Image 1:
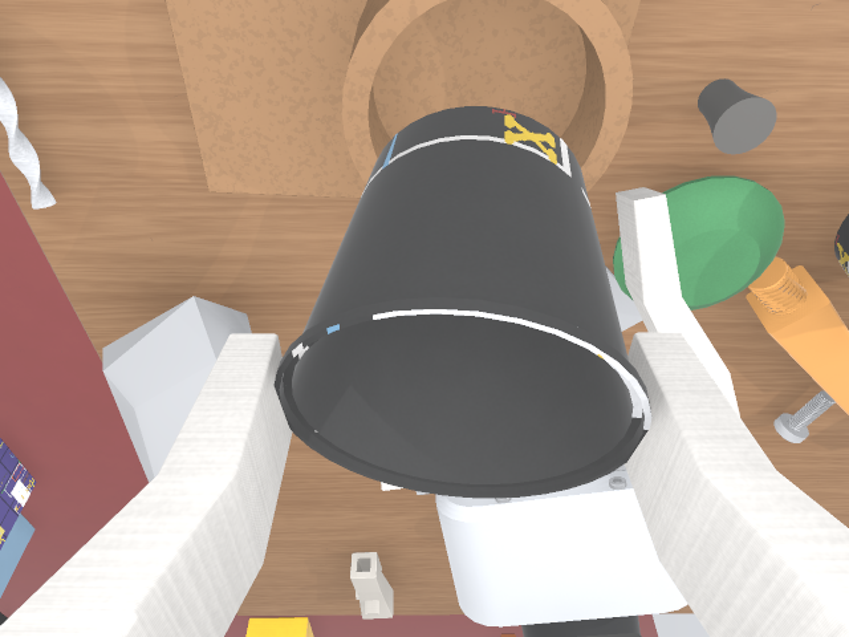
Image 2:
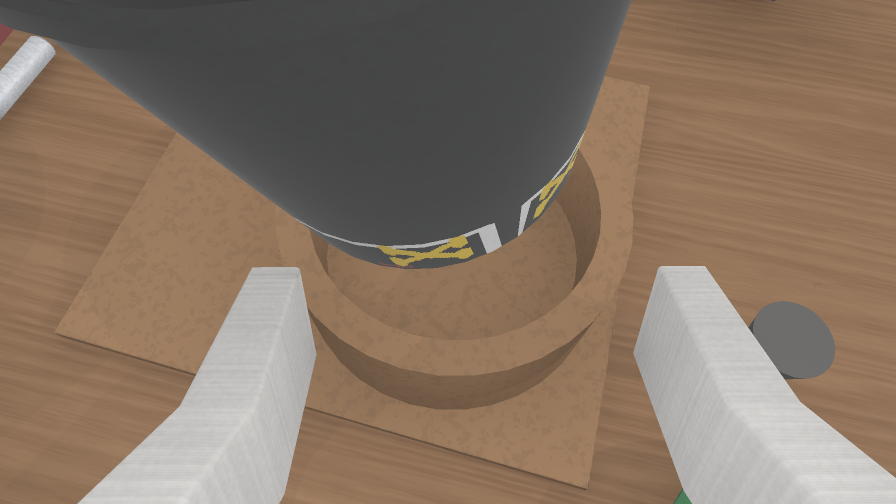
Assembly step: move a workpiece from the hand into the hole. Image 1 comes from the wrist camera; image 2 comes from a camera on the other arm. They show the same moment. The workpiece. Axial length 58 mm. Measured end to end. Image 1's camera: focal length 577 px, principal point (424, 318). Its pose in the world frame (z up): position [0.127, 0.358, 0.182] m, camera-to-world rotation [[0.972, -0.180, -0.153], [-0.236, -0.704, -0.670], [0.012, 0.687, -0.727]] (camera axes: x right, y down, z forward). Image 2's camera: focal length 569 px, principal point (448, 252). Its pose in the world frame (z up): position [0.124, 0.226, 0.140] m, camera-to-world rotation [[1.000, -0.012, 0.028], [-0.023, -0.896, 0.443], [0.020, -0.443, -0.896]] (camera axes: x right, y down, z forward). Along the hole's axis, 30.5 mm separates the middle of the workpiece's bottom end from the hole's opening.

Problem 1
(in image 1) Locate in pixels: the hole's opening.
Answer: (486, 121)
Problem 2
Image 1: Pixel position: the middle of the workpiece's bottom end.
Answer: (475, 202)
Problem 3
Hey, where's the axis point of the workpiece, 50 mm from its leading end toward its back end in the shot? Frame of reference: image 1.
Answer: (459, 385)
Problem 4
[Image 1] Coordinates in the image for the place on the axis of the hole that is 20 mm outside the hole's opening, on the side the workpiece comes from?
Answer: (493, 158)
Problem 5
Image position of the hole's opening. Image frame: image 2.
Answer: (455, 199)
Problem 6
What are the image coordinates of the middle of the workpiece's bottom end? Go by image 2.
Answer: (424, 124)
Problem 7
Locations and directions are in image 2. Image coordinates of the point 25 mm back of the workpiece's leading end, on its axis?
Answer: (389, 10)
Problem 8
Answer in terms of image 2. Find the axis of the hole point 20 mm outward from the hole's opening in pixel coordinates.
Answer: (458, 142)
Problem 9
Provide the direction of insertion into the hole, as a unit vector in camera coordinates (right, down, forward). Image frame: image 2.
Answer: [-0.02, 0.44, 0.90]
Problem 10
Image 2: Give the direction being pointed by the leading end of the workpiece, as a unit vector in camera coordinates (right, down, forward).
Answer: [0.13, 0.34, 0.93]
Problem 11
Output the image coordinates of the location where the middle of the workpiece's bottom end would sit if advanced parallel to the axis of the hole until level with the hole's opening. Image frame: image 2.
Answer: (427, 218)
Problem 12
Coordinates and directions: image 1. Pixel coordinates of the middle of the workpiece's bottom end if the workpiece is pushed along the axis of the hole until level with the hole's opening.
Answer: (466, 141)
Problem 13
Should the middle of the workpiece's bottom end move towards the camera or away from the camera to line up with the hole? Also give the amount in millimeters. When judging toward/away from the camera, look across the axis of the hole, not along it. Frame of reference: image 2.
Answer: Away, 4.6 mm
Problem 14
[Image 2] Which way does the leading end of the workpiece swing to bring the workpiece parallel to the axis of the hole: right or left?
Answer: Left
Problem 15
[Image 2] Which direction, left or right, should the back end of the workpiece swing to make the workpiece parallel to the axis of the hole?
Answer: Right
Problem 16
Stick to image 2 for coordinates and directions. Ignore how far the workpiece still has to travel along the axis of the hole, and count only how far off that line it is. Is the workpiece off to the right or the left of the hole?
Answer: It's off to the left.
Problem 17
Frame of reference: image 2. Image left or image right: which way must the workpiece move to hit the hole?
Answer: Image right
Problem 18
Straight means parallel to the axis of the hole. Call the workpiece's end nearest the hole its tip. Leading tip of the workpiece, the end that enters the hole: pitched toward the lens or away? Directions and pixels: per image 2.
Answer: Away
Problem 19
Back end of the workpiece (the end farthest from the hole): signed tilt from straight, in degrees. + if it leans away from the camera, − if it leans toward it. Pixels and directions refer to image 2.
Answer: -7°
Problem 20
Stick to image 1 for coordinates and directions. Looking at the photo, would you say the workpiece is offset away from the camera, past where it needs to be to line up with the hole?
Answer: Yes
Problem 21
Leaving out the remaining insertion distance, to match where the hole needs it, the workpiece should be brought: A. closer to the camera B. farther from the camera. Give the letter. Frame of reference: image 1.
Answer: A
